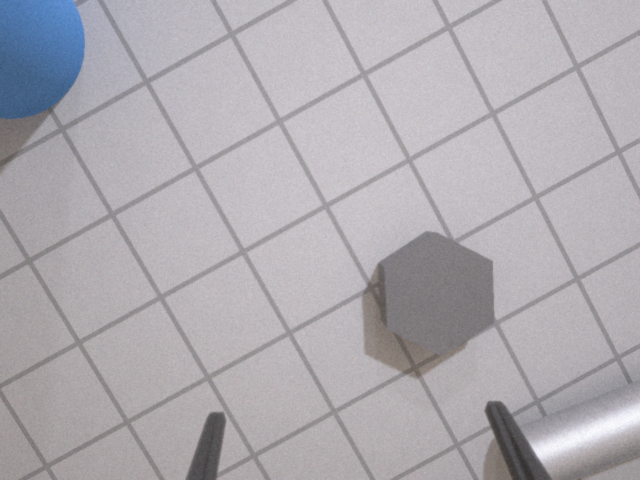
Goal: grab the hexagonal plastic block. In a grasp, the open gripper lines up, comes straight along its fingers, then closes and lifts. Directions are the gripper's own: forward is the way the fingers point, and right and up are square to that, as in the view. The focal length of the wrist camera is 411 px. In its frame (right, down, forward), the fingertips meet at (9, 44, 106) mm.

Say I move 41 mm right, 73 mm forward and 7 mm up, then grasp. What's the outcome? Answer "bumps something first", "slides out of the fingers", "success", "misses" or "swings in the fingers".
misses
